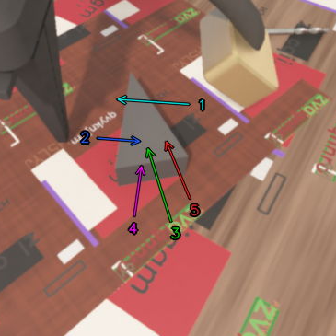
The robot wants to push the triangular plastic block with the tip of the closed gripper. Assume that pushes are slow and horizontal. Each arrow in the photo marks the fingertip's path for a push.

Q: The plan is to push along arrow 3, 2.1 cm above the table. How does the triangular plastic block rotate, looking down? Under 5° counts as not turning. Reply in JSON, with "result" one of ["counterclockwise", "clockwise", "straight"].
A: {"result": "straight"}
